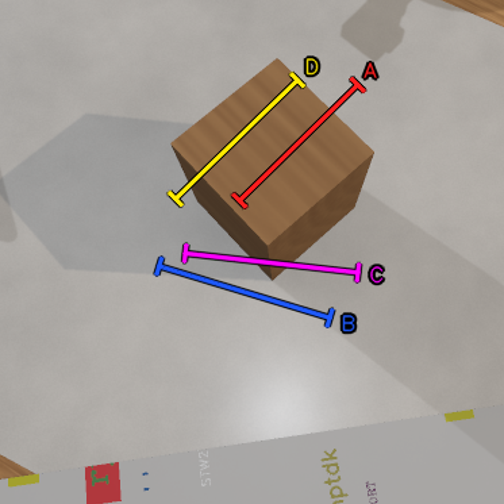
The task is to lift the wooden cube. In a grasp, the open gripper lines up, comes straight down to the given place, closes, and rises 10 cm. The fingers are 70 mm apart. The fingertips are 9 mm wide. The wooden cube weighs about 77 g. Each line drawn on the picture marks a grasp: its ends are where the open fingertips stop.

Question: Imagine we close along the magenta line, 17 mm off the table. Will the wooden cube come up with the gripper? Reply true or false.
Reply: false
